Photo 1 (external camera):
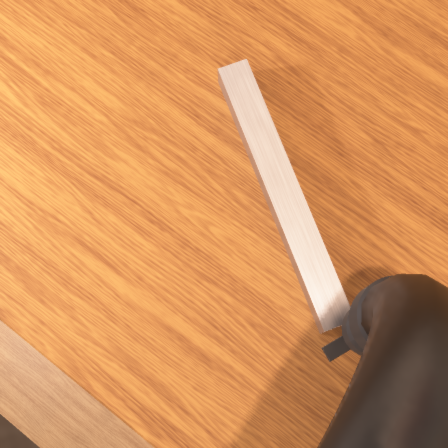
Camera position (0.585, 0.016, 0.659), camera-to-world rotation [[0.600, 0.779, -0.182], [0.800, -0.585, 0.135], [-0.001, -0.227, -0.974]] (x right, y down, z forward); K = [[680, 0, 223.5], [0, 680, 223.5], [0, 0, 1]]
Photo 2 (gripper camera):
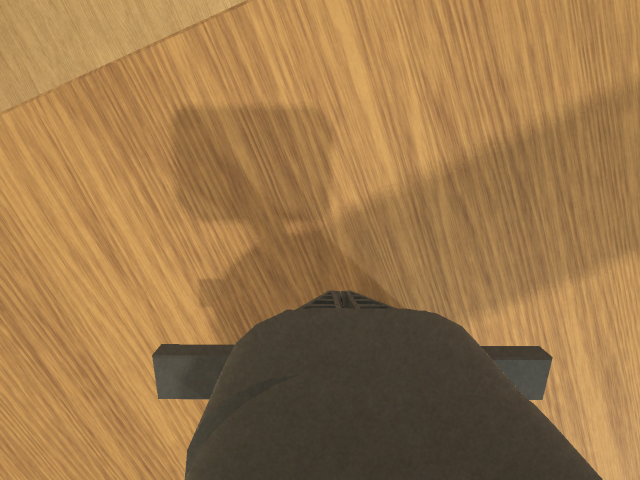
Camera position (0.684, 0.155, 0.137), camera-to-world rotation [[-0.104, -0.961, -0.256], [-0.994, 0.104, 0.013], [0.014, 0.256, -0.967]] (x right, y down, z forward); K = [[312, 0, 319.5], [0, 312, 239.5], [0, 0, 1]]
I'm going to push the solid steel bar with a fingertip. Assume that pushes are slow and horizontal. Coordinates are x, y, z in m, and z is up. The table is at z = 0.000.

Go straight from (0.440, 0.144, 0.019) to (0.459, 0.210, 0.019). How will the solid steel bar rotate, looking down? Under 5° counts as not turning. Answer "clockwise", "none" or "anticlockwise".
clockwise
